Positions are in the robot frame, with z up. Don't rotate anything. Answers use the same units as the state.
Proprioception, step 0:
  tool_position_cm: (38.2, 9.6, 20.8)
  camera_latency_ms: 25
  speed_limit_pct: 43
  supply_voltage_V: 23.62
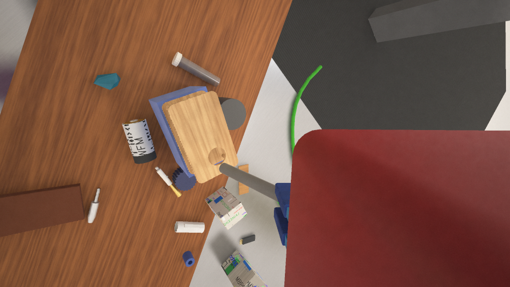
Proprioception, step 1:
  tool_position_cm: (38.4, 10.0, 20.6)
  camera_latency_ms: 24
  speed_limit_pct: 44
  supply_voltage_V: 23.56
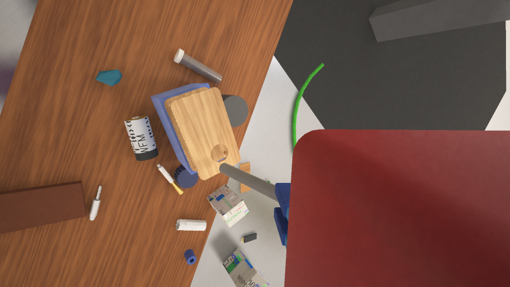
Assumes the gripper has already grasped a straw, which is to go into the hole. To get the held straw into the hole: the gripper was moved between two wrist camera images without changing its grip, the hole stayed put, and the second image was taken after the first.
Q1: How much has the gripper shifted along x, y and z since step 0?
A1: (0.2, 0.4, -0.2)
